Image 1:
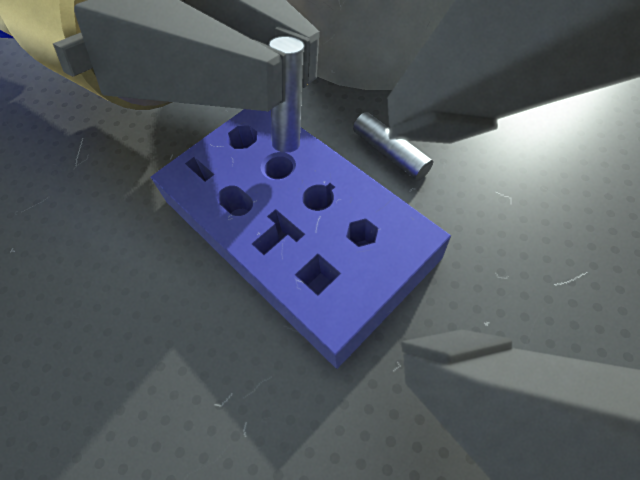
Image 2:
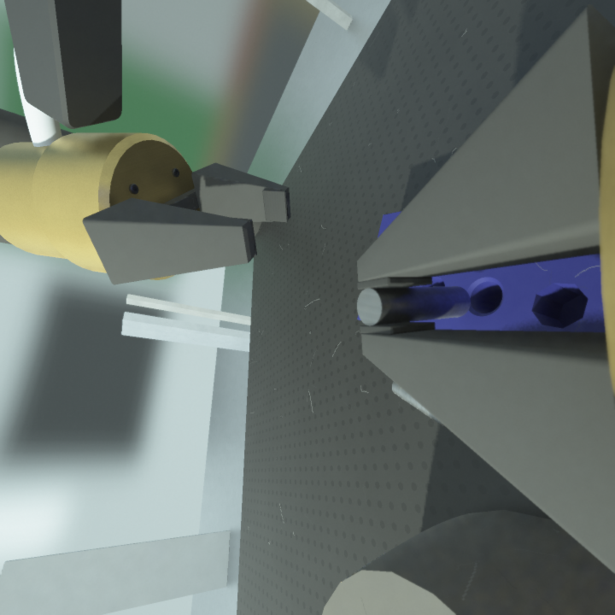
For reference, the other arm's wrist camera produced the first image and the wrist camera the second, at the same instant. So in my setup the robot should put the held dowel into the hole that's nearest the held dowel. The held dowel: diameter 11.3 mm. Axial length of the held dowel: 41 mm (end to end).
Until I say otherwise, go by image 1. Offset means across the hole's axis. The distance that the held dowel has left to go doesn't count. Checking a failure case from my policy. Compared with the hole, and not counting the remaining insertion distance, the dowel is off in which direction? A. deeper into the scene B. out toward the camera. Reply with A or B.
A
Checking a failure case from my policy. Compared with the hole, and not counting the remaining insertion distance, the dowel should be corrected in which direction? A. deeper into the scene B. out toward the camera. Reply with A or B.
B
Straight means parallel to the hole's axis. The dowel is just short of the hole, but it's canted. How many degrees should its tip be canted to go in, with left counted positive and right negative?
-10°
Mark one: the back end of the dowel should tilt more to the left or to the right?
left
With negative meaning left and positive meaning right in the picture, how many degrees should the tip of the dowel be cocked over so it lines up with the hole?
10°
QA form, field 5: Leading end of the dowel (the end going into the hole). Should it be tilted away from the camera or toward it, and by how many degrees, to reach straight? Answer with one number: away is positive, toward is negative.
10°
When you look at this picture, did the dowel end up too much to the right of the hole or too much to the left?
right
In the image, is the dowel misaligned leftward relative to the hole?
No
